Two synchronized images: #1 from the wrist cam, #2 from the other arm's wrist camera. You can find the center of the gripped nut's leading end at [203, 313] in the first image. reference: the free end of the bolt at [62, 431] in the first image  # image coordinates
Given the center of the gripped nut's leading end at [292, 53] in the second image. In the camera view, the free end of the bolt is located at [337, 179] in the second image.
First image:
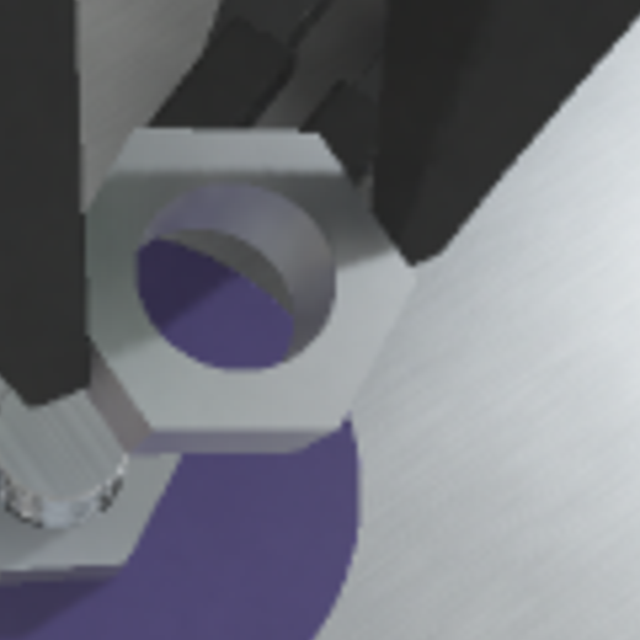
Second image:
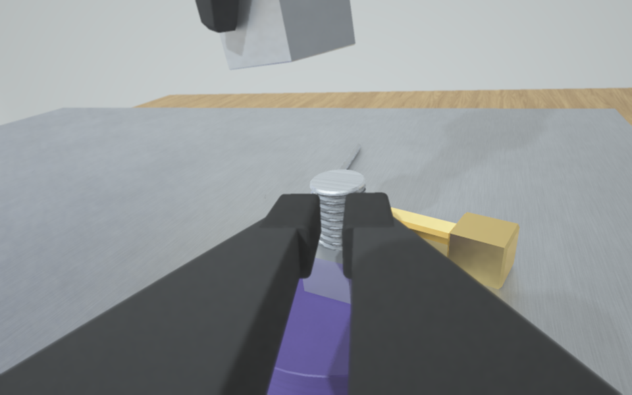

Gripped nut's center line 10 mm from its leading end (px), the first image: [222, 292]
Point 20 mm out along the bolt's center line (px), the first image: [68, 398]
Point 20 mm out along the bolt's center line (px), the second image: [332, 123]
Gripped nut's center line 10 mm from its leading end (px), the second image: [284, 13]
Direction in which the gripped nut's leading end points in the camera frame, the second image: [0.18, 0.88, 0.44]
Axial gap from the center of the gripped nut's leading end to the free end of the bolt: 43.2 mm
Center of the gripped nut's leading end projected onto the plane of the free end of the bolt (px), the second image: [309, 196]
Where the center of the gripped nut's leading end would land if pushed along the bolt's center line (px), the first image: [162, 400]
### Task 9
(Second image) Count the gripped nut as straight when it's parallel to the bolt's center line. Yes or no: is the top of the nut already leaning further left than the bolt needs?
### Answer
yes
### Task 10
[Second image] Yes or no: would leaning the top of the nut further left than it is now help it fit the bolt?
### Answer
no
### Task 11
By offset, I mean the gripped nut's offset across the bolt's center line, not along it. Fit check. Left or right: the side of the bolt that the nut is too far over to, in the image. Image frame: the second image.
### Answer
Left
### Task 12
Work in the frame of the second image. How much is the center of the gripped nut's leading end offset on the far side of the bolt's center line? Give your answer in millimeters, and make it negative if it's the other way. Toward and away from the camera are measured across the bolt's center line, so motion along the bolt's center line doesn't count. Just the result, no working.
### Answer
-10.4
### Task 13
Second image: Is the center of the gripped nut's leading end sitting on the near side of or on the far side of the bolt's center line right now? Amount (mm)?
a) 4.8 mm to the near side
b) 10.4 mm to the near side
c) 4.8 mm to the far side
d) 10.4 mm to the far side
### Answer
b
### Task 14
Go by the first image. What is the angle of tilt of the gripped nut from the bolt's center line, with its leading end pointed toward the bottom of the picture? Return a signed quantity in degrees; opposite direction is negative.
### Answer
-2
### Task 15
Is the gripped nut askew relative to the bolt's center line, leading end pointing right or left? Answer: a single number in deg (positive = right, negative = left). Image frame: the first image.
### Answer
-4
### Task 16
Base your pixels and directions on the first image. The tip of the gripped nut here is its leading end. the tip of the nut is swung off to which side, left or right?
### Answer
left
